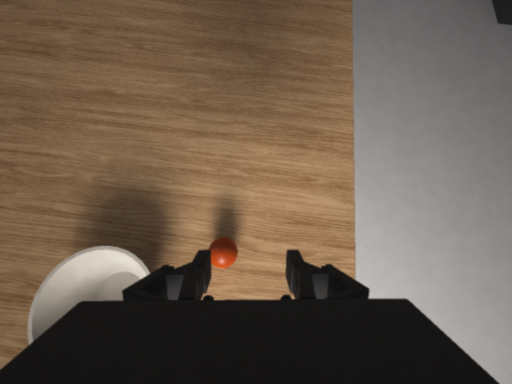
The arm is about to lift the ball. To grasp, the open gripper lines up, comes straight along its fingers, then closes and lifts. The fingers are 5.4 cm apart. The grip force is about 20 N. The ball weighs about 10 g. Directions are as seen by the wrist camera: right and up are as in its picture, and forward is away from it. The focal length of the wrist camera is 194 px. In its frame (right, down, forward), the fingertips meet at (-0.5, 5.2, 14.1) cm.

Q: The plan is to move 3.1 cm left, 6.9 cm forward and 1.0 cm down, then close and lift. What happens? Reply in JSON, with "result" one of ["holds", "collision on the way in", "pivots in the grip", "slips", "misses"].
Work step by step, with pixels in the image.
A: Open fingertips: (197, 249) and (247, 249)
Their height above the table: 1.6 cm
Way in: clear.
The fingers overlap it by 1.7 cm from their tips.
Width at the pads: 3.1 cm
Once gripped, the pads press on it head-on.
Weight: about 10 g
Center of mass: (223, 252)
The pads can hold that.
Answer: {"result": "holds"}

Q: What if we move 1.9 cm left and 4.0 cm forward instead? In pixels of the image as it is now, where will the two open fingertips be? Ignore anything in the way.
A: (200, 247) and (258, 247)

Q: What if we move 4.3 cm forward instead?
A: (221, 246) and (278, 246)

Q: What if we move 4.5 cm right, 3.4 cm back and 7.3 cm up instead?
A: (278, 154) and (376, 155)

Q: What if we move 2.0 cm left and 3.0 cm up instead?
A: (183, 221) and (258, 222)

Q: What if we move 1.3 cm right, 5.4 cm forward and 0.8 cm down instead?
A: (236, 251) and (290, 251)

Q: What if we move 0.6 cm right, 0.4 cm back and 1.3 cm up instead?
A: (219, 247) and (295, 247)

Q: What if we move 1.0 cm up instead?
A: (211, 249) and (285, 249)
